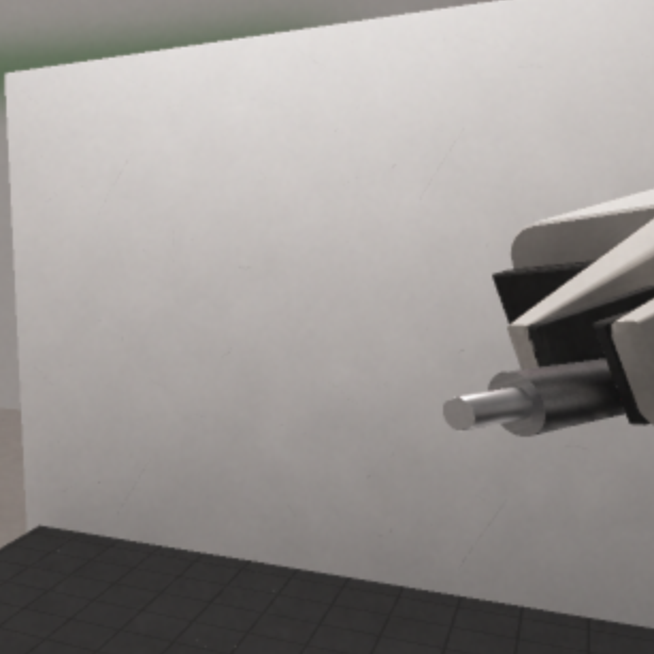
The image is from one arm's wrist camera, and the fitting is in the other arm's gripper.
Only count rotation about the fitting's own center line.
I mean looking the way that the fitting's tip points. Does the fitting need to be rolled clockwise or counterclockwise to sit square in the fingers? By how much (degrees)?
16° counterclockwise

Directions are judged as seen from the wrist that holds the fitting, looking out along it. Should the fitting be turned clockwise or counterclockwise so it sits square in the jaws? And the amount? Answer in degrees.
16° counterclockwise

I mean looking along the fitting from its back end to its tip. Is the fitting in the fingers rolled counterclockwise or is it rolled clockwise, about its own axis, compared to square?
clockwise
